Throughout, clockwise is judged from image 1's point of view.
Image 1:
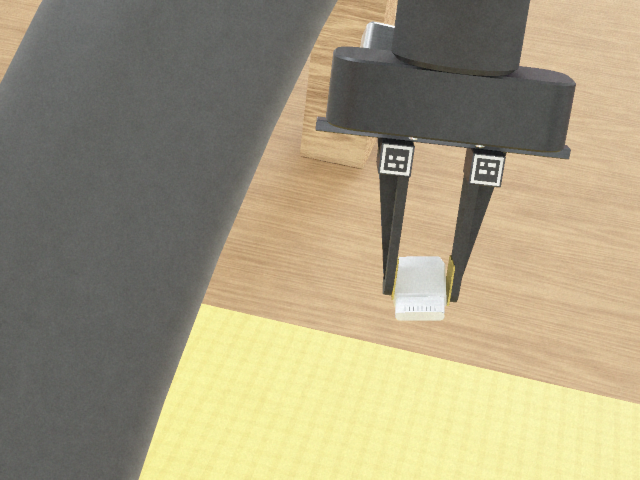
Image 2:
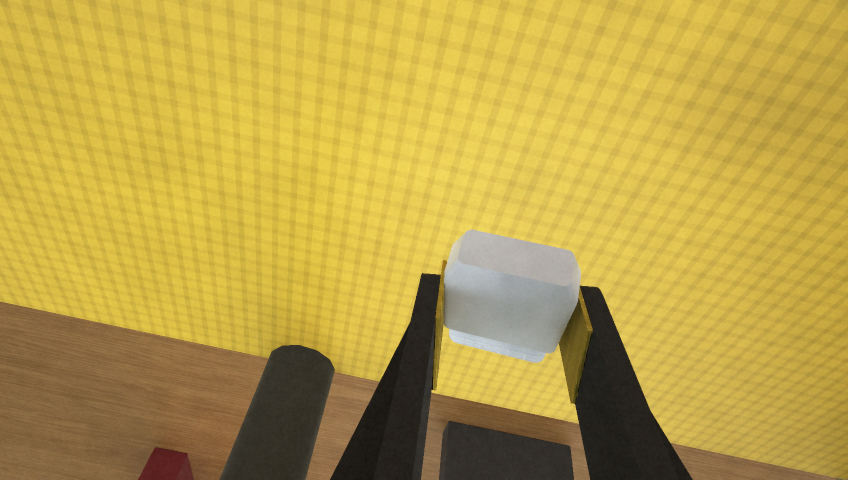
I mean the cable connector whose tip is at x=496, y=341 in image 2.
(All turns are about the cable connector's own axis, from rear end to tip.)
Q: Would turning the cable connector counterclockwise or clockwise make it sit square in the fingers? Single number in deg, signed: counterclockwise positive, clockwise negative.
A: -9.9
